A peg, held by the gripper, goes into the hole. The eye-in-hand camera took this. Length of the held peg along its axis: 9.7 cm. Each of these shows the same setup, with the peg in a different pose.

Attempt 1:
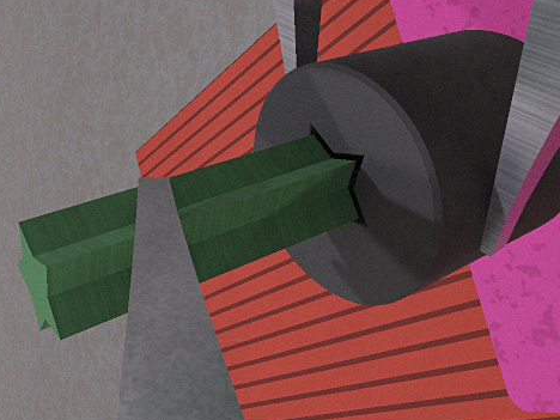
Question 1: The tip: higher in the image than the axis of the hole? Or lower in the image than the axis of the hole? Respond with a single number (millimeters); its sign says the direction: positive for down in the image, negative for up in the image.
0.0
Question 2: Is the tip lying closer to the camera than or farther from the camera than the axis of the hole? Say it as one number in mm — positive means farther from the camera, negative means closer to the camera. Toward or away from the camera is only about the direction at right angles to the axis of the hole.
0.0
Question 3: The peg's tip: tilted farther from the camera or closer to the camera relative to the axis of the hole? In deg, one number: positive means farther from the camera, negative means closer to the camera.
0
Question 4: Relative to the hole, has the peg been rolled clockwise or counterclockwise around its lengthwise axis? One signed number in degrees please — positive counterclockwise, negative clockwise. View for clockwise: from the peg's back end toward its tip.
0
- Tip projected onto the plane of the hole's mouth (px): (327, 181)
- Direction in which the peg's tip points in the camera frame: [0.85, -0.23, 0.48]

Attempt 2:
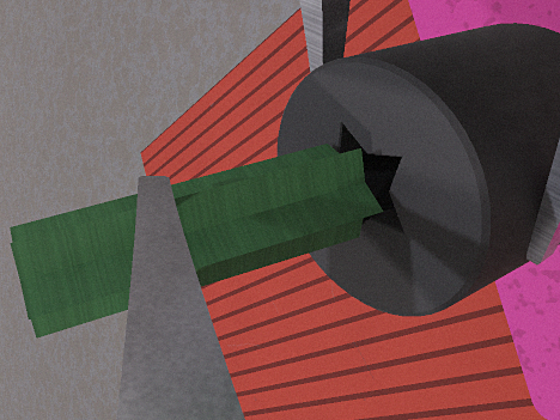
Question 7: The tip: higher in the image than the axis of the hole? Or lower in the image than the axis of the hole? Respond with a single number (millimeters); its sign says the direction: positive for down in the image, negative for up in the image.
-0.1
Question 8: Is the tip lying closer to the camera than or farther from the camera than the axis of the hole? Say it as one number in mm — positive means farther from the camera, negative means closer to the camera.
-0.2
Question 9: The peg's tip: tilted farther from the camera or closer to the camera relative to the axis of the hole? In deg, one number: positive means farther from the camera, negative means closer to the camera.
-14
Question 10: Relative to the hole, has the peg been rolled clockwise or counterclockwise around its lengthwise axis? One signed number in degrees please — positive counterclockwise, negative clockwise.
26
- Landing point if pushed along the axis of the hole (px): (359, 183)
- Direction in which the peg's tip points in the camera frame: [0.94, -0.23, 0.25]

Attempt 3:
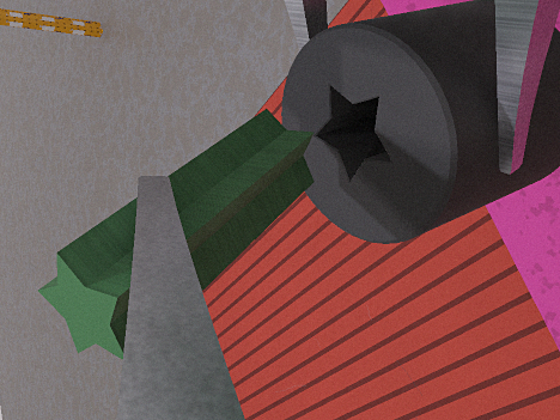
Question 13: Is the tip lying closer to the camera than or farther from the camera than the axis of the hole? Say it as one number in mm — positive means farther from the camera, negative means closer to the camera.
8.0
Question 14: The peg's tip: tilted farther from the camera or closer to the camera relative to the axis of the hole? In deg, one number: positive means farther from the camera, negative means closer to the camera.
17
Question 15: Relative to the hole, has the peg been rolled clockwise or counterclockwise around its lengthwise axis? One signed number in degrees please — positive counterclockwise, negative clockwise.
-20
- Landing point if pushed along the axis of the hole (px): (334, 134)
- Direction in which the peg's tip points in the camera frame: [0.60, -0.38, 0.71]

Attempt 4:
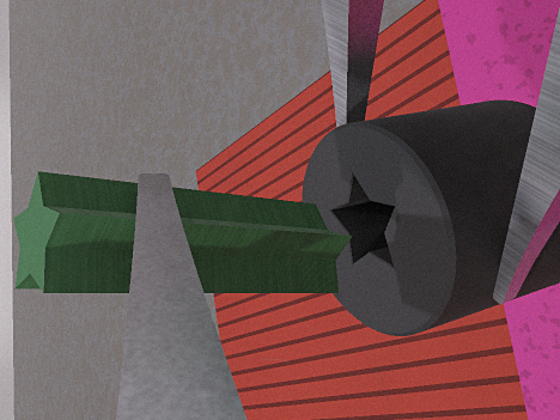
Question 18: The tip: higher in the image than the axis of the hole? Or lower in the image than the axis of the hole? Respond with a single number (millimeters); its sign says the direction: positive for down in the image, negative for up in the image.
5.1
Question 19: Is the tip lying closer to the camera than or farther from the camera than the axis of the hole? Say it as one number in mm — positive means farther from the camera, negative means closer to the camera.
-13.3
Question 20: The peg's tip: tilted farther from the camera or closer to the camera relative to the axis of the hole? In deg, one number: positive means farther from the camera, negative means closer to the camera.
14
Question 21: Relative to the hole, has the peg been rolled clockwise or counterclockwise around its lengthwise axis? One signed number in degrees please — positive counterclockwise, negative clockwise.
0
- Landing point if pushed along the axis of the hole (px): (391, 232)
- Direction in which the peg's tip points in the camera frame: [0.82, 0.13, 0.55]

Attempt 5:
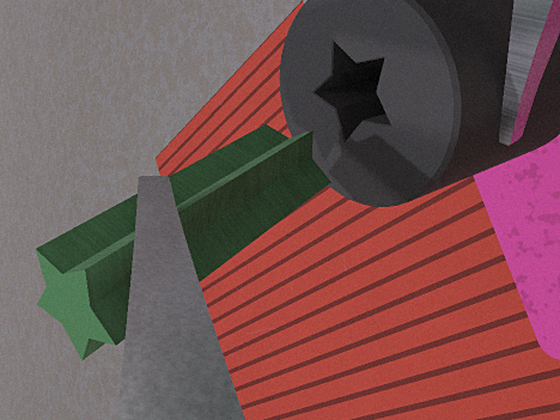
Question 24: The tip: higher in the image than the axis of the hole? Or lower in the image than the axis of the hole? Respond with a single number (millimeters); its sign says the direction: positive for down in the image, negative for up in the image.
17.1
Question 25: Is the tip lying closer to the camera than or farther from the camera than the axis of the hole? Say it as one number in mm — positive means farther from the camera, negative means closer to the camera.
11.8
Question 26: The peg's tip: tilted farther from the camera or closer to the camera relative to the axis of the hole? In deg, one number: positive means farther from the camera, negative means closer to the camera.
14
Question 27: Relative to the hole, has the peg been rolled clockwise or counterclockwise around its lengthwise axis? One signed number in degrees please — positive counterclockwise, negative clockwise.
10
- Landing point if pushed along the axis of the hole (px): (341, 145)
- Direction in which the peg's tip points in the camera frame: [0.66, -0.33, 0.67]

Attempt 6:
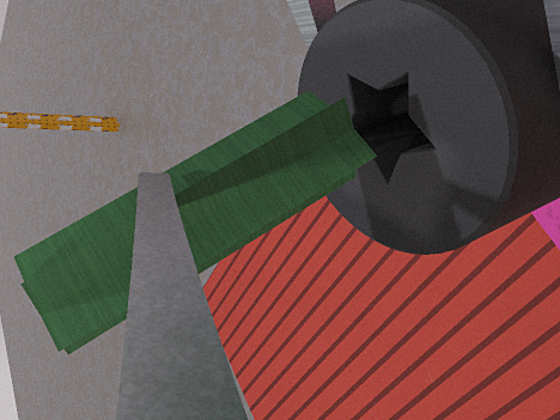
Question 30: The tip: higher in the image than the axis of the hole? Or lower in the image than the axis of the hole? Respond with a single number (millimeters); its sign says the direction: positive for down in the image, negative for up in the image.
-1.5
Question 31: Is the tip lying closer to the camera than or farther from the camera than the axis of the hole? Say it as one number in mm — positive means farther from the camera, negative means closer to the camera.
1.6
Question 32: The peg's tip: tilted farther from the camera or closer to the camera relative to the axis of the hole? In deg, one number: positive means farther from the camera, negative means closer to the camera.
-16
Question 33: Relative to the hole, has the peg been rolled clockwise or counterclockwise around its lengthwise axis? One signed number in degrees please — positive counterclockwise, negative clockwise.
-2
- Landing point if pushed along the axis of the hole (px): (375, 121)
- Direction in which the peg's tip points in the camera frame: [0.85, -0.47, 0.22]

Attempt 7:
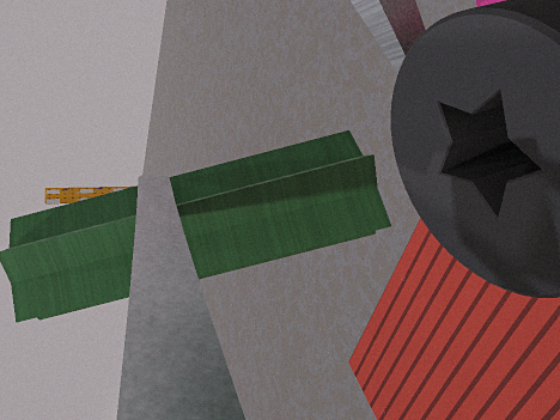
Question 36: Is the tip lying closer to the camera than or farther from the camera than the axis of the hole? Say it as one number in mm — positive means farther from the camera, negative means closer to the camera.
6.0
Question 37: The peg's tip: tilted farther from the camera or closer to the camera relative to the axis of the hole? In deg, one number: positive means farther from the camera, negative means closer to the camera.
-18
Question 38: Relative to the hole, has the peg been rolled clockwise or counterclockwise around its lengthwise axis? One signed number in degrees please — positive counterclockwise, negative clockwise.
-19
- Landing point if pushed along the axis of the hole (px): (464, 153)
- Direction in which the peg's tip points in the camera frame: [0.97, -0.26, -0.03]

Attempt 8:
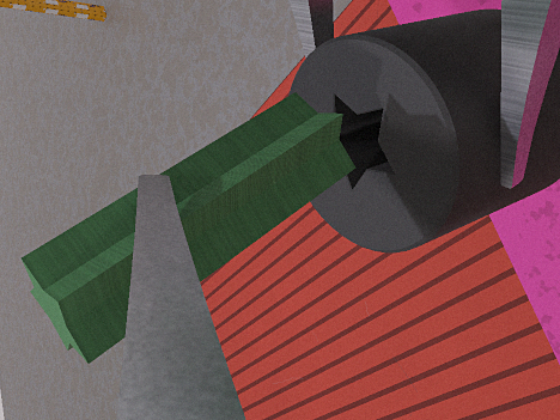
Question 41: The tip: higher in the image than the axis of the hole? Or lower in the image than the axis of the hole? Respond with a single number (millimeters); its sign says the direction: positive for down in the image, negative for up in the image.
-5.6
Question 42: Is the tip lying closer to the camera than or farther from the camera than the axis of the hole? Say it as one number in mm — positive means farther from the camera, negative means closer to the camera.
-14.3
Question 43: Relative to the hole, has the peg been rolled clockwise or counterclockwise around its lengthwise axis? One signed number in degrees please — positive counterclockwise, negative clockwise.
-10
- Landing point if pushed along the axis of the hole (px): (378, 118)
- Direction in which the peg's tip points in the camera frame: [0.77, -0.46, 0.44]
